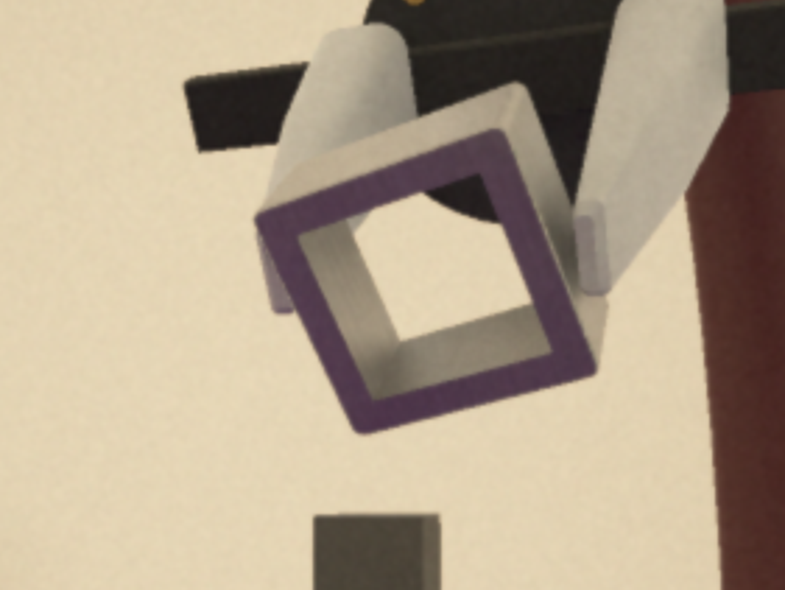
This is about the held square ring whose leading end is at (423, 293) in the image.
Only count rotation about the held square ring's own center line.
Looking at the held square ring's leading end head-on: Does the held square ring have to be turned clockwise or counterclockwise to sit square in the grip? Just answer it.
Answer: Clockwise
